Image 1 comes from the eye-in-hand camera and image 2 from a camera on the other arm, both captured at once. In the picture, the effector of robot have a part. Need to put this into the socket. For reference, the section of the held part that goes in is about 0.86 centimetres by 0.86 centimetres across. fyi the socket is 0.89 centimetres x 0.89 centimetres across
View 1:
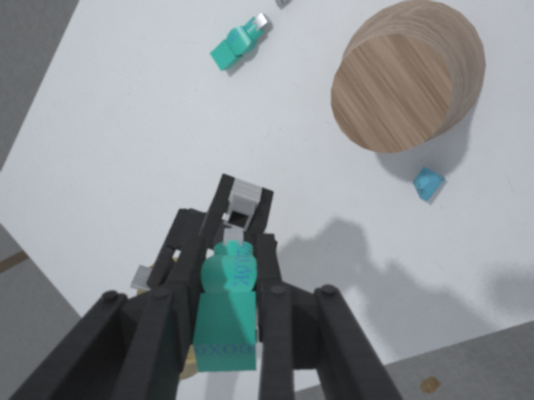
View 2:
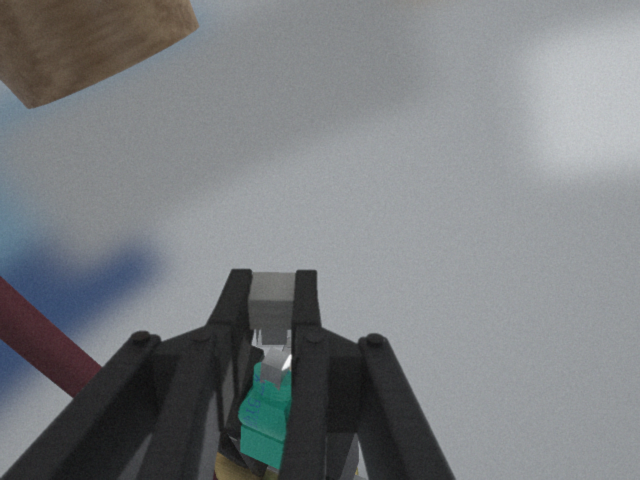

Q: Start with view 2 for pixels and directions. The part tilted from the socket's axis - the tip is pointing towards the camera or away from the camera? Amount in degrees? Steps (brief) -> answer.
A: Tip at (276,358)
50 mm back along its center line: (269,429)
If it were straight, that would be at (279,435)
The difference has a component of 6.7 px away from the camera
At about 2.03 px/mm, that's 6.7 / 2.03 = 3.3 mm
Its back end leans asin(3.3 / 50) = 4° that way, so its tip points towards the camera
Answer: 4° towards
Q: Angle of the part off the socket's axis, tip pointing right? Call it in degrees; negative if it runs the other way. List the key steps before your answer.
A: Tip at (276,358)
50 mm back along its center line: (269,429)
If it were straight, that would be at (279,435)
The difference has a component of 10.4 px left
At about 2.25 px/mm, that's 10.4 / 2.25 = 4.6 mm
Its back end leans asin(4.6 / 50) = 5° that way, so its tip points right
Answer: +5
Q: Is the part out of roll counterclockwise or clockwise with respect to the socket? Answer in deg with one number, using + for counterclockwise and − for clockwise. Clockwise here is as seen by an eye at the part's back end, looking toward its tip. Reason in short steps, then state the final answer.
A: Across its tip, its midline runs from (266,354) to (285,362)
Matched to the socket, that would run from (265,357) to (286,359)
So it's rolled about 21° counterclockwise
Answer: +21
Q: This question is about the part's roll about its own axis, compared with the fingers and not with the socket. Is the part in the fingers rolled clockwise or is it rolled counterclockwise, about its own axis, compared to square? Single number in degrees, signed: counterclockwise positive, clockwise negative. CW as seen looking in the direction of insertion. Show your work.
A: Across its tip, its midline runs from (266,354) to (285,362)
Square in the fingers, that would run from (266,354) to (285,362)
So it's rolled about 0°
Answer: 0
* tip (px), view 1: (234,235)
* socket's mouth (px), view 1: (238,219)
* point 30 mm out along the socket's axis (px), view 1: (228,262)
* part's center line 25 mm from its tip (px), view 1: (231,273)
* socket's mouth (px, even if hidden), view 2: (275,336)
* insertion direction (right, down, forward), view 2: [0.02, -0.83, -0.55]
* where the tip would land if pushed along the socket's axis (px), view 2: (275,336)
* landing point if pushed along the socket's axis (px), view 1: (238,219)
